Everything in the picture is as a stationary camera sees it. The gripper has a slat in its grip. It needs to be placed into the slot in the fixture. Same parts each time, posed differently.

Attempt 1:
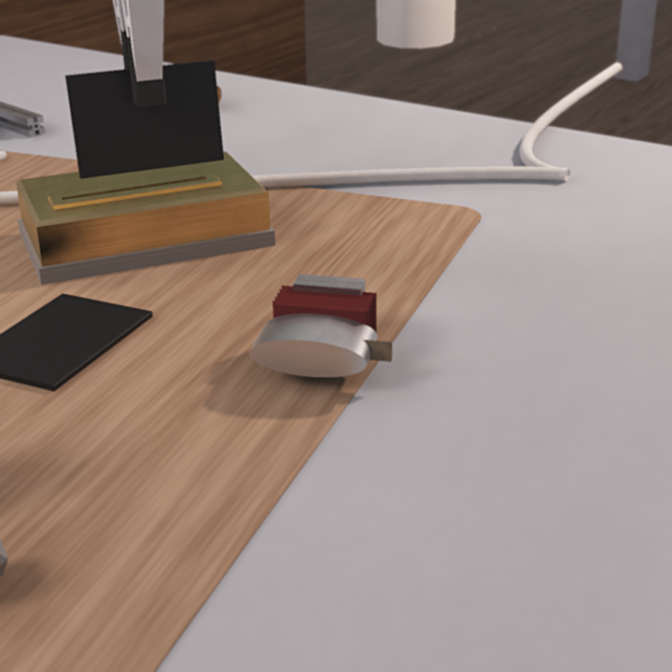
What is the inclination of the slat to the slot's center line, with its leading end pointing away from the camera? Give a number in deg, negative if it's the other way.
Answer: -7.7
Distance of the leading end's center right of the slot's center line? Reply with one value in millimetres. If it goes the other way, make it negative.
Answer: 7.6
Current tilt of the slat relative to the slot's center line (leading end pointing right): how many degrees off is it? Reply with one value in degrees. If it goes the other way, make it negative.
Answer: 1.5
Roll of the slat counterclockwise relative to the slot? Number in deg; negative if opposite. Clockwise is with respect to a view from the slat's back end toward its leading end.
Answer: -1.7
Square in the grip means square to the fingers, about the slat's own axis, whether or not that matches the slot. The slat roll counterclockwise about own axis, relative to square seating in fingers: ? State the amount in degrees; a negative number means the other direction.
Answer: 0.0
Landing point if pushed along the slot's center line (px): (154, 185)

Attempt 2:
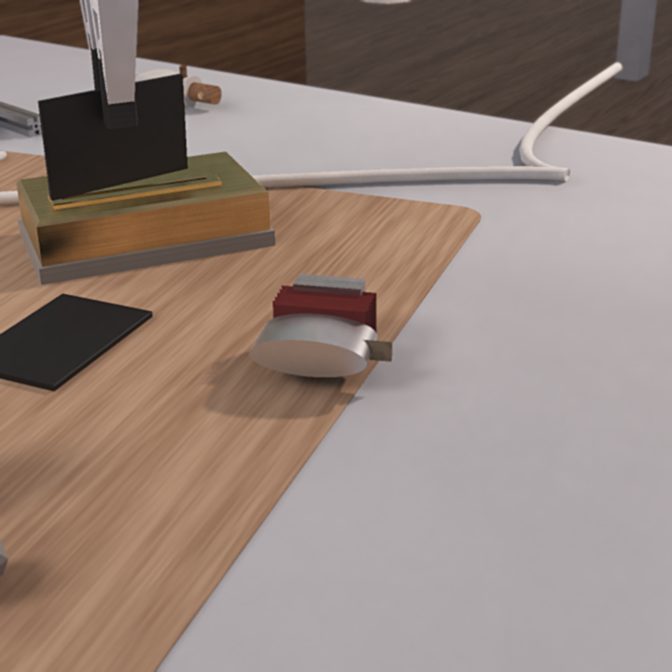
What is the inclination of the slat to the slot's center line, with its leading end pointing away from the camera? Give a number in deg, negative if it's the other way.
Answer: 5.4
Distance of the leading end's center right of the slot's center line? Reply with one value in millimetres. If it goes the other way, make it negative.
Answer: -5.7
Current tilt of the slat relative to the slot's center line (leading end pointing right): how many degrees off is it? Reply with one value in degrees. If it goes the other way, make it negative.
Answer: -0.9
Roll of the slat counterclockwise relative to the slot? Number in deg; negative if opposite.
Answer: 11.5
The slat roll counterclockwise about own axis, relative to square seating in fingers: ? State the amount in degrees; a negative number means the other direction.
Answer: 11.5
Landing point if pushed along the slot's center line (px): (121, 191)

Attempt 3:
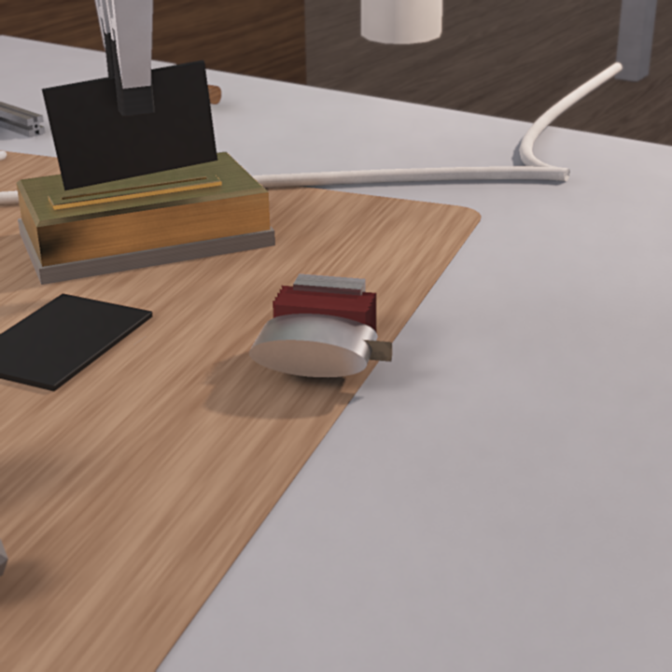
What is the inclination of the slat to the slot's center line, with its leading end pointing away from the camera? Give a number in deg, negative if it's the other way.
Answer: 8.4
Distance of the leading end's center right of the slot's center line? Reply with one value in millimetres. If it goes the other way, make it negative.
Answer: 2.8
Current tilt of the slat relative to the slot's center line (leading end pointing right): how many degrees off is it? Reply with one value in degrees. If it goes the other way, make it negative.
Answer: 4.2
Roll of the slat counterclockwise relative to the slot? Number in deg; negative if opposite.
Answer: -4.7
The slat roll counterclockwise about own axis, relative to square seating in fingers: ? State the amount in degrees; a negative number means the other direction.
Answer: -5.1
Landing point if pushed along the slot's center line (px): (145, 209)

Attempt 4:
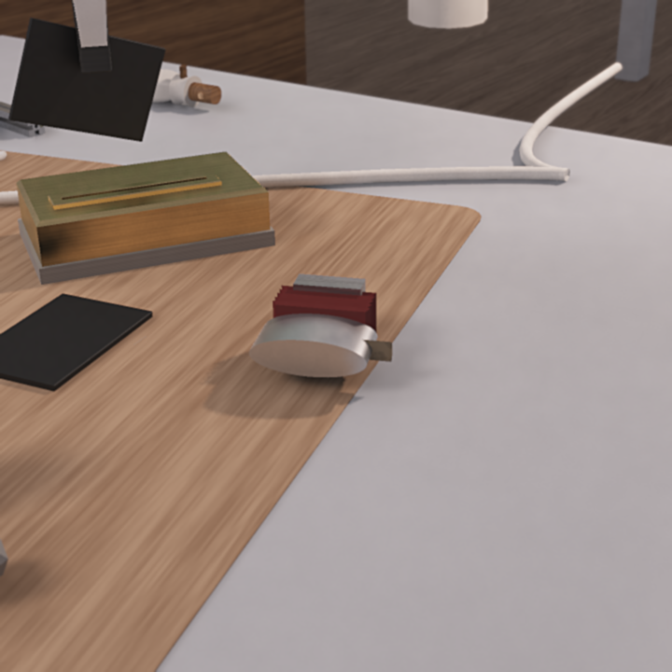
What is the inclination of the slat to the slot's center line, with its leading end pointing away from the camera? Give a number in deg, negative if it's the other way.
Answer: -4.8
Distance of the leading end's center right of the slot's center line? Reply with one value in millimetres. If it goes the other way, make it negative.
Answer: -20.5
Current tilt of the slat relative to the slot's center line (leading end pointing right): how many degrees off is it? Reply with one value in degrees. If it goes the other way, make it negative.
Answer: -19.4
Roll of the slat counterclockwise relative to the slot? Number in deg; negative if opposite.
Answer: 13.5
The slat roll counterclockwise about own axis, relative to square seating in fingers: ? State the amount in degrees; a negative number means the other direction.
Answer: 20.5
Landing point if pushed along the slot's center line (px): (83, 177)

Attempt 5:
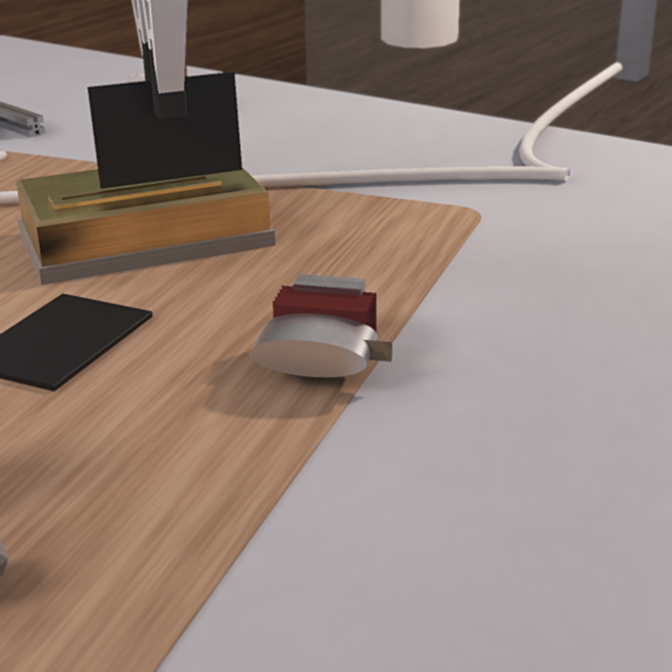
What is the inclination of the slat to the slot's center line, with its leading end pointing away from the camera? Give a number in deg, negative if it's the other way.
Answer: -5.7
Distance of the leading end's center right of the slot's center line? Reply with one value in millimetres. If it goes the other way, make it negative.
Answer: 15.0
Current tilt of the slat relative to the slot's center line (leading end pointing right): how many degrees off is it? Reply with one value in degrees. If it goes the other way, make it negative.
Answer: 1.0
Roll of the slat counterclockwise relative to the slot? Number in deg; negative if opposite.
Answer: -1.2
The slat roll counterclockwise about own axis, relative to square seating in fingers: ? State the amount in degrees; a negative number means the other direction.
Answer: 0.0
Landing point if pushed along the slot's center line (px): (172, 183)

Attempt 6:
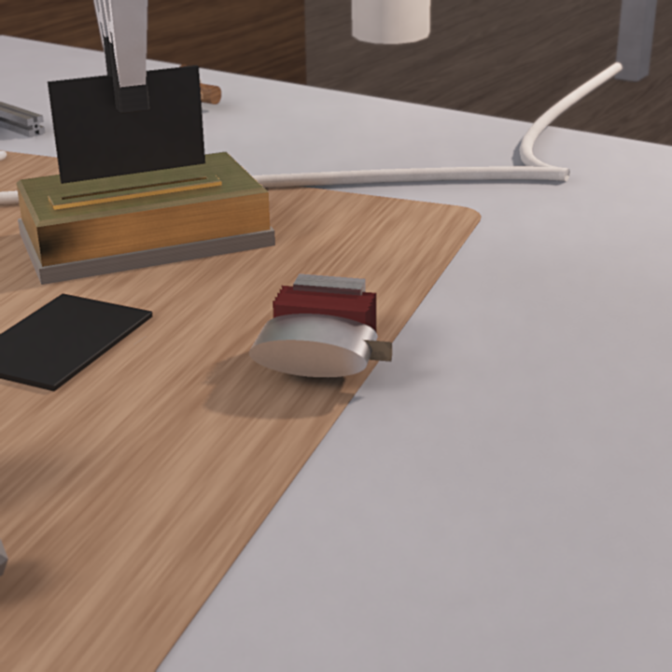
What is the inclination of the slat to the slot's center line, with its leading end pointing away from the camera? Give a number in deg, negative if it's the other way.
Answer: 0.0
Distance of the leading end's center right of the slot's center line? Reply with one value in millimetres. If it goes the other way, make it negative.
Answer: 0.0
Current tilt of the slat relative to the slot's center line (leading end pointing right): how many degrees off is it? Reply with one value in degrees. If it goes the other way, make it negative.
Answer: 0.0
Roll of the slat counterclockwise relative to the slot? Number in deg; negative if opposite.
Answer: 0.0
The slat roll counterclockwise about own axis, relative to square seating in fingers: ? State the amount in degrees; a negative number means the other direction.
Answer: 0.0
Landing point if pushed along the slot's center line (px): (135, 187)

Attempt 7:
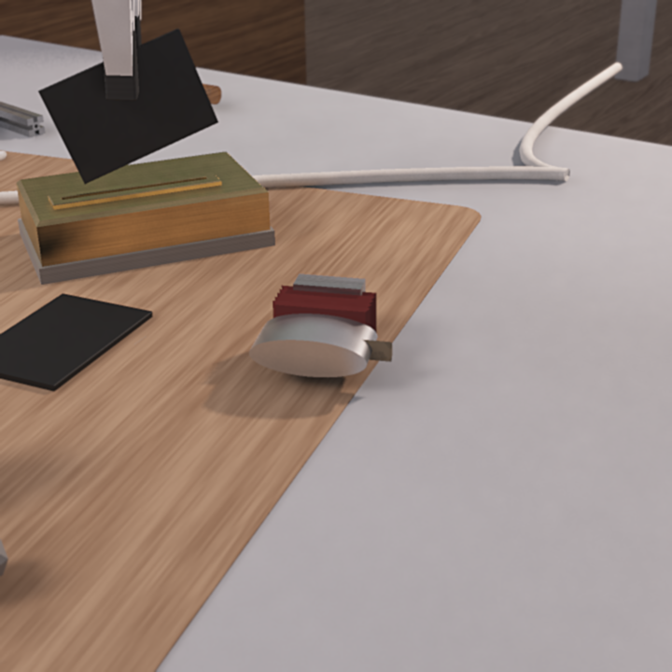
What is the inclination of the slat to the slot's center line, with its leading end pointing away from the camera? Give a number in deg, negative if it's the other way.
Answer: 0.5
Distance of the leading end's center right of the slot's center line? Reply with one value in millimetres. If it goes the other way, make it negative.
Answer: 7.7
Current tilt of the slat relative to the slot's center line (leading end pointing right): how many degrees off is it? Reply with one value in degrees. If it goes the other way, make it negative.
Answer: 18.8
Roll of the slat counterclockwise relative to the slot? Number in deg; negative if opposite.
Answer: -3.1
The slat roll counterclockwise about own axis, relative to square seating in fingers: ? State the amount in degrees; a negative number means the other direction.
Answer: 20.2
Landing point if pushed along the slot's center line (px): (155, 186)
